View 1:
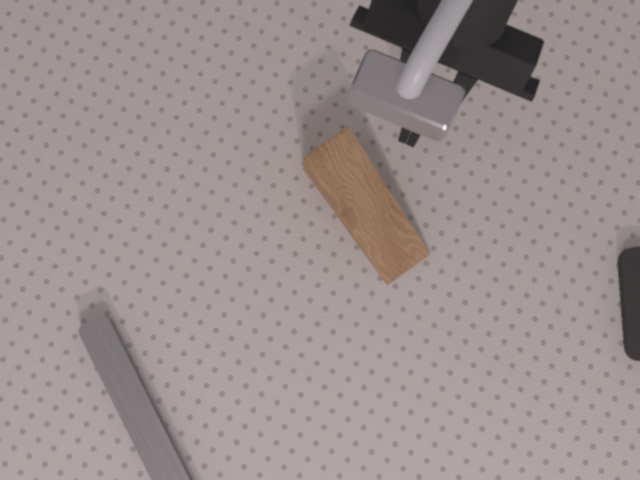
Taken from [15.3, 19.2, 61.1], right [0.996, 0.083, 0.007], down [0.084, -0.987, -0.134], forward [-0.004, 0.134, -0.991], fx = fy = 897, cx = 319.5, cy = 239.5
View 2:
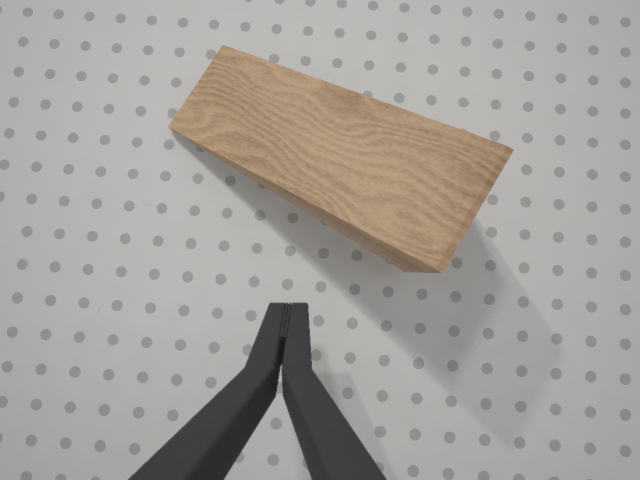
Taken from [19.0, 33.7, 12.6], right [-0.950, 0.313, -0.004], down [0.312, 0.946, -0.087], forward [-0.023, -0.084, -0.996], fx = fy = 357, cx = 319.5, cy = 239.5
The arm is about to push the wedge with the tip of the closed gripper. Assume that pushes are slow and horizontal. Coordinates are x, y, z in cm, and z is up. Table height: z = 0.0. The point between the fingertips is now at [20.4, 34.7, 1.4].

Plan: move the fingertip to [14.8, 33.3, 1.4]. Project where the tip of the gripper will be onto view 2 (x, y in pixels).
[445, 216]

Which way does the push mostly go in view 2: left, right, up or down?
right

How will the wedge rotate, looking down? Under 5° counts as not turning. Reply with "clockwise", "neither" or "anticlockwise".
anticlockwise

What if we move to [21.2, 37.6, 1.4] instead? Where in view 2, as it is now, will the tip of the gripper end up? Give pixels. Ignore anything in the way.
[292, 417]

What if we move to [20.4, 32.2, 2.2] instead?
[260, 237]
